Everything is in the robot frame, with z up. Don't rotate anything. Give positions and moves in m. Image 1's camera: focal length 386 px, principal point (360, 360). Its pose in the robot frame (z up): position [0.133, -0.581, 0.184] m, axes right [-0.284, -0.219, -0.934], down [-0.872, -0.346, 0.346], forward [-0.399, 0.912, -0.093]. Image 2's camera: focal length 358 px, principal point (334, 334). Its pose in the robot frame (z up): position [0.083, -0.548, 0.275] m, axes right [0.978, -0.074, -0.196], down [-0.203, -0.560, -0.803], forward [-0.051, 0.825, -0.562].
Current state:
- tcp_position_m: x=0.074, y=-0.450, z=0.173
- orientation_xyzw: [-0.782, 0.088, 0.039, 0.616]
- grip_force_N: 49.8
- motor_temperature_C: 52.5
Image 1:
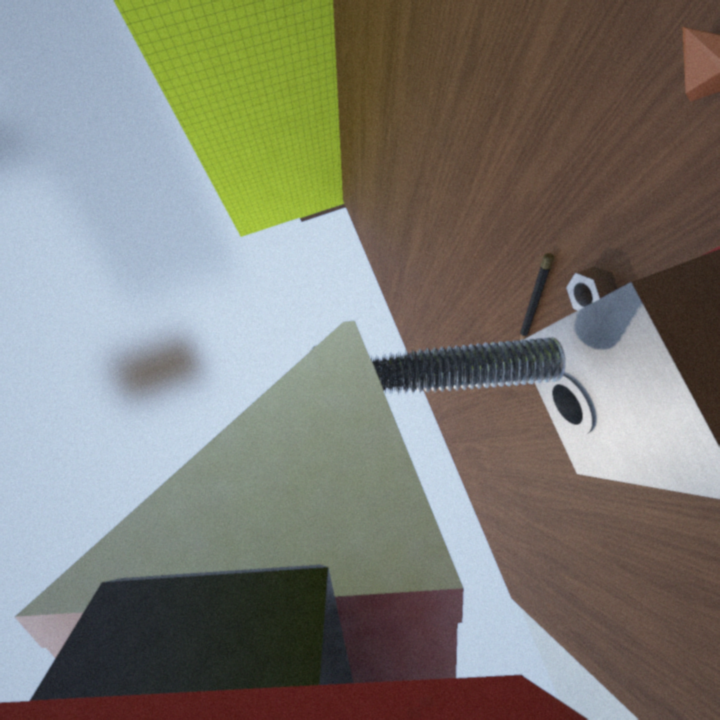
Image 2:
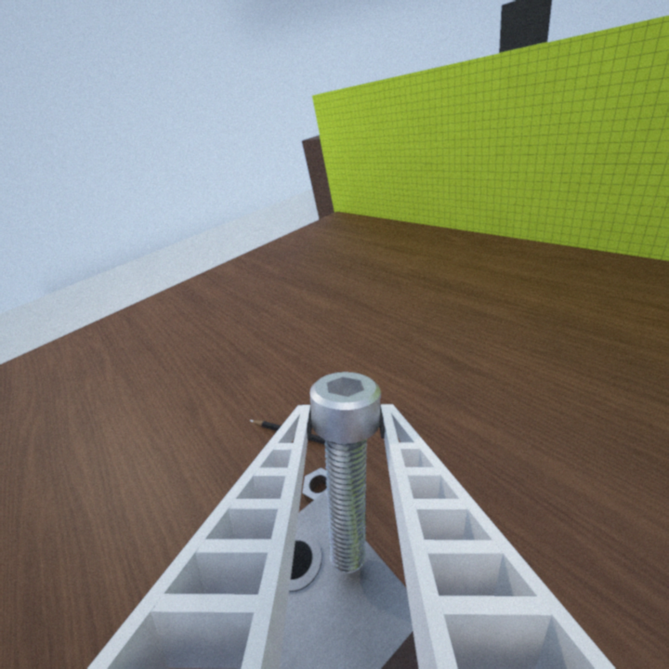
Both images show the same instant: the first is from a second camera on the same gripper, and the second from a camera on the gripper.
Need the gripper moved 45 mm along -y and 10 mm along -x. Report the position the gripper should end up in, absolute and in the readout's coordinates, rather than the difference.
x=0.064, y=-0.495, z=0.173
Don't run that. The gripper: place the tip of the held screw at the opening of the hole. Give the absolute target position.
x=0.048, y=-0.444, z=0.166
